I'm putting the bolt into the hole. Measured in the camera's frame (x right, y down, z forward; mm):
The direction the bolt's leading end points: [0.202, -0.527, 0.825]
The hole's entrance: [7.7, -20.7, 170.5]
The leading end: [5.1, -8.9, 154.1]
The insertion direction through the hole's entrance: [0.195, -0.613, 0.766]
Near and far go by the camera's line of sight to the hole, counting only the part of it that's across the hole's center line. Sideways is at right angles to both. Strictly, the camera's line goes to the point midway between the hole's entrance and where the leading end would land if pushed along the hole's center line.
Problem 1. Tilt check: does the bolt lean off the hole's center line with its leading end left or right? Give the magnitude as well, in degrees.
right, 2 degrees

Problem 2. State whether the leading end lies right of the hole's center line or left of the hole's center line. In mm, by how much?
right, 1.2 mm

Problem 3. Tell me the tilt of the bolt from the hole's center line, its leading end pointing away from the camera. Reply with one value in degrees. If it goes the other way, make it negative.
6

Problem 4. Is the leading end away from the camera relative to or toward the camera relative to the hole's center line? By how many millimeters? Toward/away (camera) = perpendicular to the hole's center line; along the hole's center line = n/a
toward, 1.4 mm
